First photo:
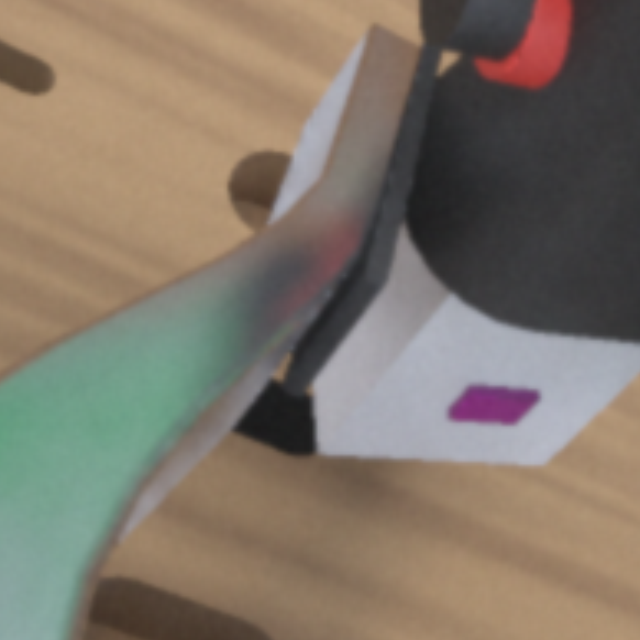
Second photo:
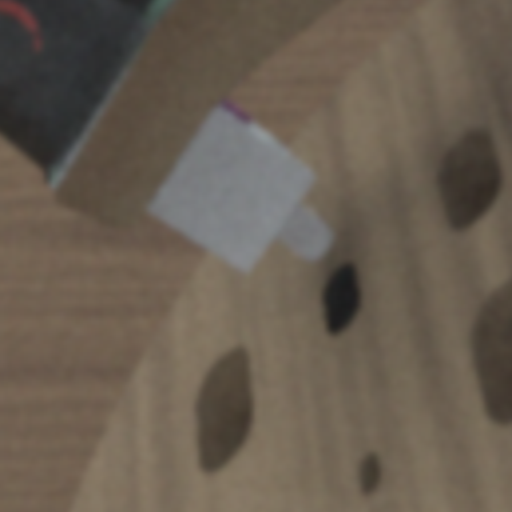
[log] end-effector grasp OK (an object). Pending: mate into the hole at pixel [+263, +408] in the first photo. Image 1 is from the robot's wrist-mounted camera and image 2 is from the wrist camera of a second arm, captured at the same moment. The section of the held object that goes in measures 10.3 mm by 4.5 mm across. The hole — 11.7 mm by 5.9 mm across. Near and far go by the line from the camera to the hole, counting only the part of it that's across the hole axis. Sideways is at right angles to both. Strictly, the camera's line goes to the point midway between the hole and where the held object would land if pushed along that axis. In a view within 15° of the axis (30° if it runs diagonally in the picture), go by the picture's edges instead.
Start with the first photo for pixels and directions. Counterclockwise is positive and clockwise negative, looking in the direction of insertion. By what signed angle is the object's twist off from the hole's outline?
+20.1°

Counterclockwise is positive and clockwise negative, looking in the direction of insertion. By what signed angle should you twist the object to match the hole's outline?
-20.1°

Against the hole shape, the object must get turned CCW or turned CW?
CW

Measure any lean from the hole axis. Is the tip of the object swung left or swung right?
It's swung right.

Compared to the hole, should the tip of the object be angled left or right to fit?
Left.

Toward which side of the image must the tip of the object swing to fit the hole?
Left

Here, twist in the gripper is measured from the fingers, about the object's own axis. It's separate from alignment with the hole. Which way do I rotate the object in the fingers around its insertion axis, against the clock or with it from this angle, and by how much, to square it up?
With the clock, 20.1°

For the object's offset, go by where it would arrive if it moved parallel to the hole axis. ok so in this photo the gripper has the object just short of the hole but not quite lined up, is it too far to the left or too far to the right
too far to the right

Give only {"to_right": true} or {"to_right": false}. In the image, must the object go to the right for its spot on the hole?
{"to_right": false}

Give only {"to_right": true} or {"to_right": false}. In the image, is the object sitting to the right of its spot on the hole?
{"to_right": true}
